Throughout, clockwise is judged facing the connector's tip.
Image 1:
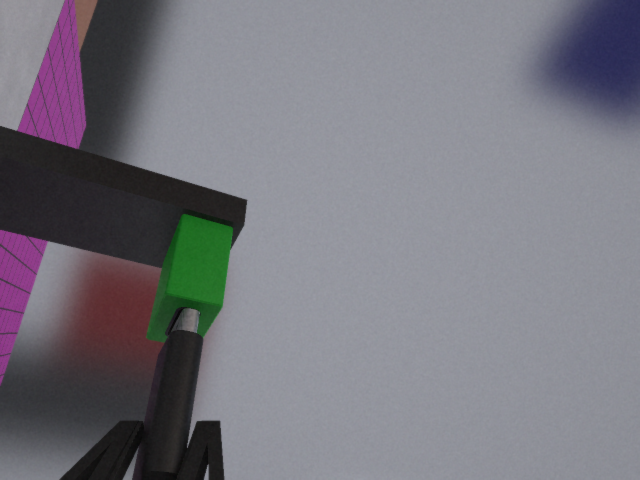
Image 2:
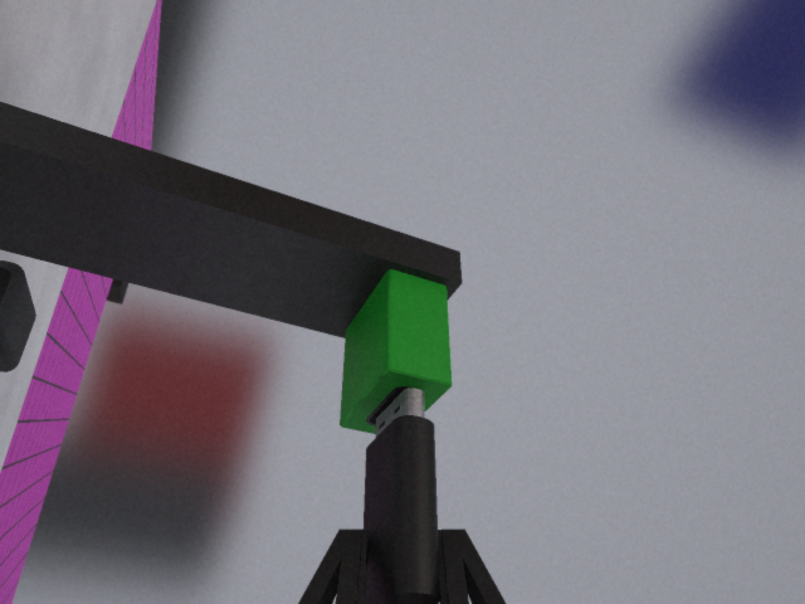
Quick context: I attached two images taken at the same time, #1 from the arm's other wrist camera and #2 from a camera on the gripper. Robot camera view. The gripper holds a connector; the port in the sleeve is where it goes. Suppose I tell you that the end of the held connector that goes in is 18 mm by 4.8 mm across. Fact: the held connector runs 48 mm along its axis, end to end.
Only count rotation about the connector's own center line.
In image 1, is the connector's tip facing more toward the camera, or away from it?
away
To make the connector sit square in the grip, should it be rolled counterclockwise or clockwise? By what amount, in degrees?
clockwise, 26 degrees
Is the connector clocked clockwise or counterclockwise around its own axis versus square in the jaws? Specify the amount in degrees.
counterclockwise, 26 degrees
